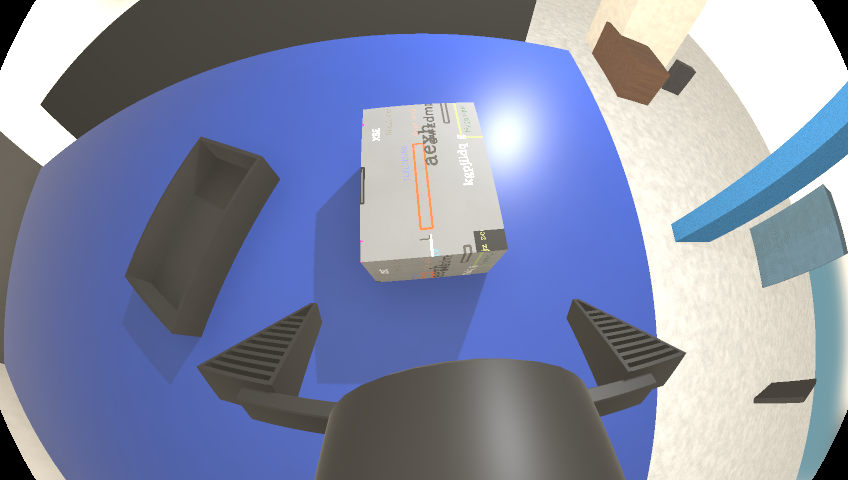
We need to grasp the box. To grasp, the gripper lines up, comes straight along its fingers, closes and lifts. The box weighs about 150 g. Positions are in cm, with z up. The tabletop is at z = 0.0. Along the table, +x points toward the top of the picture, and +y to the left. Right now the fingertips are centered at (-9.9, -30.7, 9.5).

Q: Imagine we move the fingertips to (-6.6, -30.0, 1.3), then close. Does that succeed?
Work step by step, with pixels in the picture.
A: Open fingertips: (353, 278) and (503, 277)
Their height above the table: 1.3 cm
Way in: clear.
The fingers overlap it by 0.5 cm from their tips.
They meet a corner or a slope.
That's too steep for friction to hold.
Answer: No

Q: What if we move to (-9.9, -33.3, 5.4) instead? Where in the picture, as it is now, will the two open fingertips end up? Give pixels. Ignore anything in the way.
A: (392, 321) and (575, 313)

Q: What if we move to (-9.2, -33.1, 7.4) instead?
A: (382, 304) and (587, 296)
